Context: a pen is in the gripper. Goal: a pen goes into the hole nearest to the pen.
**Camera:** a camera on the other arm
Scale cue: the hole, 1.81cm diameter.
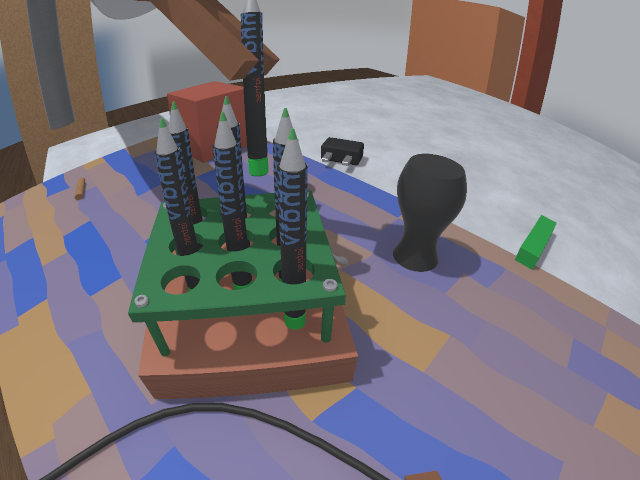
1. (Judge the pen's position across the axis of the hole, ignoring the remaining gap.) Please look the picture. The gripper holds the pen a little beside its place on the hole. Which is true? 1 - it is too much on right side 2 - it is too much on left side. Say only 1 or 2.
2

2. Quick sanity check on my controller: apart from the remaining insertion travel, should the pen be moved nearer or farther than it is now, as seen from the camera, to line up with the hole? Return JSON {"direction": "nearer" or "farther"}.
{"direction": "nearer"}

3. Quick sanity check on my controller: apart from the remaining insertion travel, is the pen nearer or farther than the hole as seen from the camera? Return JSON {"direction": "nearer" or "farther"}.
{"direction": "farther"}

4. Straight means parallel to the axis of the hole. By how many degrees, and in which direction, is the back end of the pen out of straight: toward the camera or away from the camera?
9°, away from the camera
